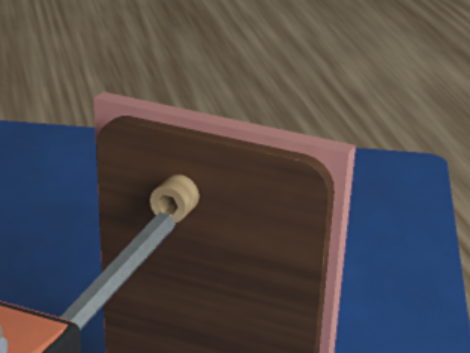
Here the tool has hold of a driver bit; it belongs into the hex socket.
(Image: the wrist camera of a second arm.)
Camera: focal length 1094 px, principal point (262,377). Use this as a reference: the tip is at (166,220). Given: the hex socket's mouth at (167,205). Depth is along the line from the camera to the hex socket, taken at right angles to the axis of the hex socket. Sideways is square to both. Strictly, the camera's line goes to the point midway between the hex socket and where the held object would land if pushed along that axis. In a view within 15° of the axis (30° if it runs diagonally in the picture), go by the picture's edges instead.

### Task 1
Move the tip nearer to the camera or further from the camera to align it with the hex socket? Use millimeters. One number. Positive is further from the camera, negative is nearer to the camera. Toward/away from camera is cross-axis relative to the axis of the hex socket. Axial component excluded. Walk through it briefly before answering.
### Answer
Tip at (166,220), hex socket at (167,205)
Gap along the axis ≈ 10.2 mm
Pushed straight in, it lands at (184,203)
Its miss has a component of 13.6 px nearer to the camera
Scale that way ≈ 3.18 px/mm
Offset = 13.6 / 3.18 = 4.3 mm
So: 4.3

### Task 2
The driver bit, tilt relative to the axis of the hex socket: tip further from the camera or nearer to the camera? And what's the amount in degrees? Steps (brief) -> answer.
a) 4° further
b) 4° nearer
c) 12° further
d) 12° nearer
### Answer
Tip at (166,220)
30 mm back along its center line: (97,294)
If it were straight, that would be at (105,276)
The difference has a component of 19.9 px further from the camera
At about 3.28 px/mm, that's 19.9 / 3.28 = 6.1 mm
Its rear end leans asin(6.1 / 30) = 12° that way, so its tip points nearer to the camera
So: d

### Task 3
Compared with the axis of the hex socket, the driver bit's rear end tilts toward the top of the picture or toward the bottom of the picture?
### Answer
down

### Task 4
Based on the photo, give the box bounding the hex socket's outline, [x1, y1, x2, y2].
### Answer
[158, 195, 177, 214]

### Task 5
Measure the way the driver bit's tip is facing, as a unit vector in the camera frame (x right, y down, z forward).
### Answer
[0.47, -0.65, 0.60]

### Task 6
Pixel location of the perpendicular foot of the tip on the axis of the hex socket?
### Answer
(149,221)

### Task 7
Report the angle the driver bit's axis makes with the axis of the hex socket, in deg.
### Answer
12
